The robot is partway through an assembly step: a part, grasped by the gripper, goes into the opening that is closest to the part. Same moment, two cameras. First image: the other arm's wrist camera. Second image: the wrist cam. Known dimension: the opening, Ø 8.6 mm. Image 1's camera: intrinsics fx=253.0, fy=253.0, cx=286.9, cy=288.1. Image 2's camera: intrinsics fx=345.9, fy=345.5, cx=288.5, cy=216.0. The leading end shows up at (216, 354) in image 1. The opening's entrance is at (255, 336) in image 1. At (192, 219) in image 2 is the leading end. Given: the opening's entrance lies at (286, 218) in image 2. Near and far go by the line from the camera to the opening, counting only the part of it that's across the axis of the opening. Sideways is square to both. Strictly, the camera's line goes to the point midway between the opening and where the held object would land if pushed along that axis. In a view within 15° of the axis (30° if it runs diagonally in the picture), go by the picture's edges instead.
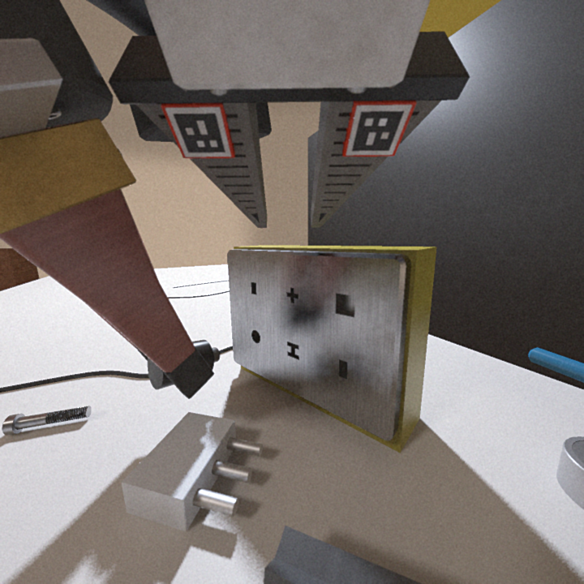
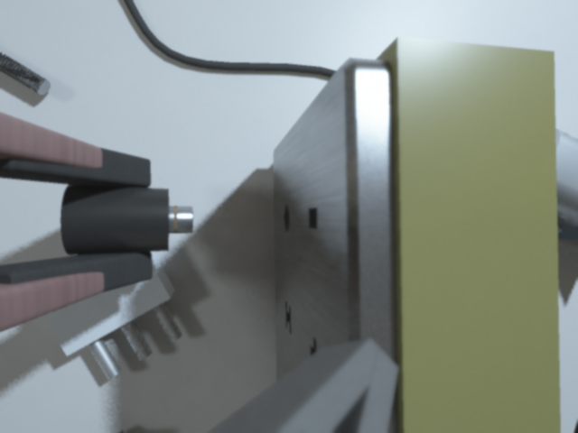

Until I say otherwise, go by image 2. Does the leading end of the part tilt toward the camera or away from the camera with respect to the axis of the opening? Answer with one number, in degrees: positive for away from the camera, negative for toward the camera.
8
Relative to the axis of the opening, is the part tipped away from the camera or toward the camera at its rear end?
toward
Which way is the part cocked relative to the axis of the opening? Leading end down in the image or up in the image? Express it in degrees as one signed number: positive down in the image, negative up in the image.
1
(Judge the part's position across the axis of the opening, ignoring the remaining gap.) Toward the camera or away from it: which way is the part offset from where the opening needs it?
Away
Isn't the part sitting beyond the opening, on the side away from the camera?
Yes
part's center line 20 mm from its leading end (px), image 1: (179, 362)
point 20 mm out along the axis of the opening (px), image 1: (228, 347)
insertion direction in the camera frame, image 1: [0.67, -0.16, 0.72]
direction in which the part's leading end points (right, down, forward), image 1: [0.68, -0.01, 0.73]
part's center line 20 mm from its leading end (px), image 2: (117, 219)
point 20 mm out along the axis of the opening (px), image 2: (220, 219)
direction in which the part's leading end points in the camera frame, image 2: [0.94, 0.00, 0.34]
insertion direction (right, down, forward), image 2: [0.98, -0.01, 0.20]
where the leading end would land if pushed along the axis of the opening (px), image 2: (285, 218)
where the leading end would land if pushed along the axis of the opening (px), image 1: (256, 338)
